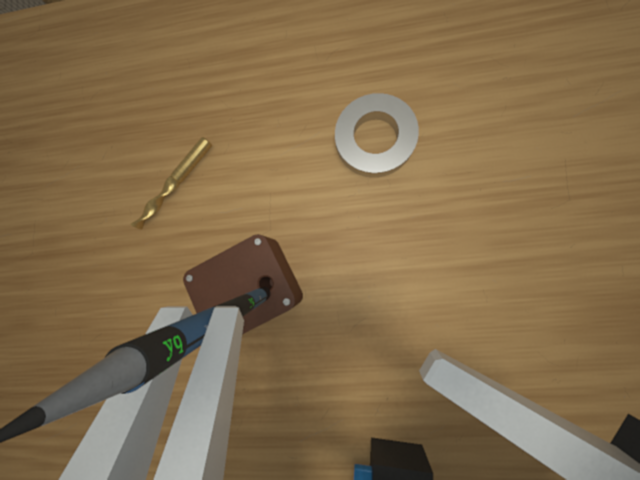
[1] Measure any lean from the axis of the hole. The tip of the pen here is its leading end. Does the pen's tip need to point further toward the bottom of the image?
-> Yes
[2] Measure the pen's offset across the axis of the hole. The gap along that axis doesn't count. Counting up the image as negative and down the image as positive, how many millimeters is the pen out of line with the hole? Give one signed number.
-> +5.7 mm
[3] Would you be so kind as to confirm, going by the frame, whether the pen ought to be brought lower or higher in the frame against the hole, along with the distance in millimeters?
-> Higher, 5.7 mm
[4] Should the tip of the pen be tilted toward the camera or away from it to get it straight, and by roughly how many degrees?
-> Toward the camera, 7°
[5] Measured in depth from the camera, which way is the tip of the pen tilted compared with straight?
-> Away from the camera
